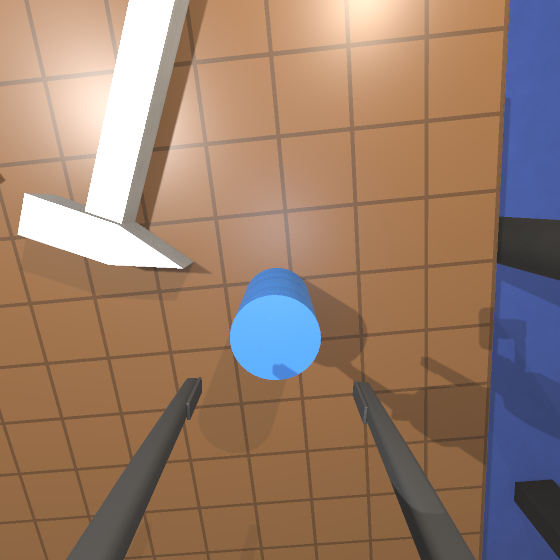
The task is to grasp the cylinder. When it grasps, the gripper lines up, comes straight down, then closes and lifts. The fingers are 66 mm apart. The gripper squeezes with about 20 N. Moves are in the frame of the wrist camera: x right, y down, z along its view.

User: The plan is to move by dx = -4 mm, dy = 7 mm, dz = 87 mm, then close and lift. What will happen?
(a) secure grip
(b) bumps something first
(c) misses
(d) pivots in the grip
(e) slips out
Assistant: e

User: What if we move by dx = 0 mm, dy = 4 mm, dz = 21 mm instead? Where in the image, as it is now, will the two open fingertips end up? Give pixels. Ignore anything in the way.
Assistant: (211, 378) and (343, 381)

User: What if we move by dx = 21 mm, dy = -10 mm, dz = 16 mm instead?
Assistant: (253, 353) and (388, 356)

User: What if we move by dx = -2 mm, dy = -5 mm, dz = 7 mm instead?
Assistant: (201, 369) and (345, 372)

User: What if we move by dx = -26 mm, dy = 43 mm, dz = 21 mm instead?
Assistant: (160, 457) and (292, 460)
